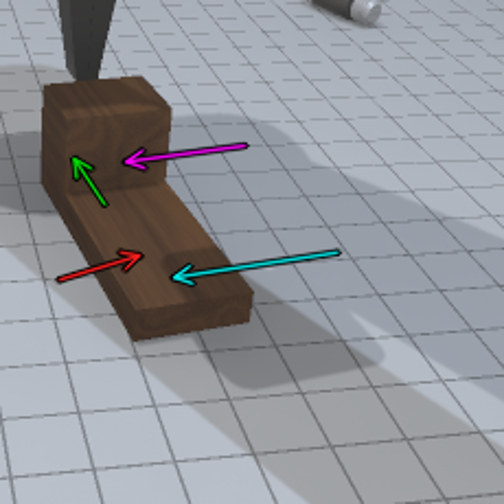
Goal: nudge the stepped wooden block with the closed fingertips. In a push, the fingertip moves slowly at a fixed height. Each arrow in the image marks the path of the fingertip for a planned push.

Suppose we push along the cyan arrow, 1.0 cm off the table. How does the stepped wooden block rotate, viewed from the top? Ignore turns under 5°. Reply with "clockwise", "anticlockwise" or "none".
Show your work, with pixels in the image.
The push goes from (337, 252) to (174, 277).
In the image, it goes mostly left.
The center of mass is at (121, 188). Projected to the push's height, it's at (120, 201).
The push's line passes below the center of mass.
Pushing left, below the center of mass, turns it clockwise.
Answer: clockwise
